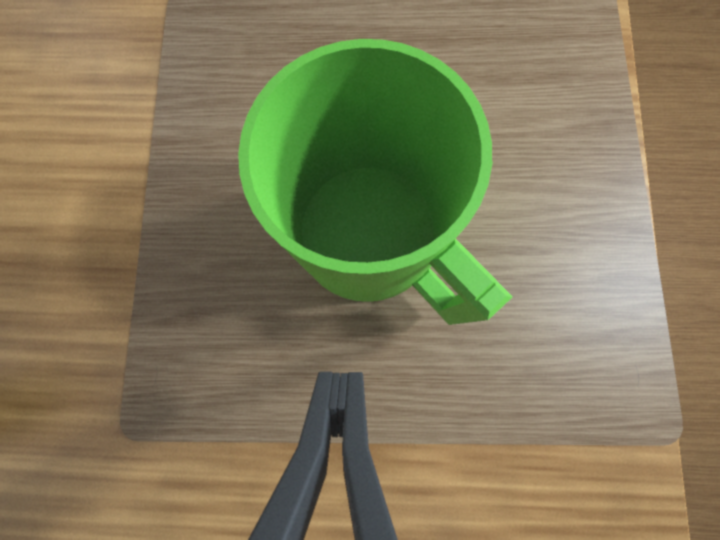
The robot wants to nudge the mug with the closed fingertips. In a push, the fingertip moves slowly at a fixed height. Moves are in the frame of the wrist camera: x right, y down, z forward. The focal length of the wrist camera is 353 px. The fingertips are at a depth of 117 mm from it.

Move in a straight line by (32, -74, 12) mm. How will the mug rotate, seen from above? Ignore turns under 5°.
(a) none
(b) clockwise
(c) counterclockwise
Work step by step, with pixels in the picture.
The push goes from (341, 386) to (429, 174).
In the picture, it goes mostly up.
The center of mass is at (374, 215). Projected to the push's height, it's at (375, 177).
The push's line passes right of the center of mass.
Pushing up, right of the center of mass, turns it counterclockwise.
Answer: c

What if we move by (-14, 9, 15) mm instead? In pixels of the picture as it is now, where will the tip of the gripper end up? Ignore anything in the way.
(305, 397)

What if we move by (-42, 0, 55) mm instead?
(261, 349)

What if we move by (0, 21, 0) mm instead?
(341, 449)

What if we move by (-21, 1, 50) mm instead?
(302, 354)

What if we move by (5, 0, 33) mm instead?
(356, 361)

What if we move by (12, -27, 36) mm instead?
(373, 297)

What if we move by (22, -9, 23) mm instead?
(401, 345)

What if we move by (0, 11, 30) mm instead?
(344, 390)
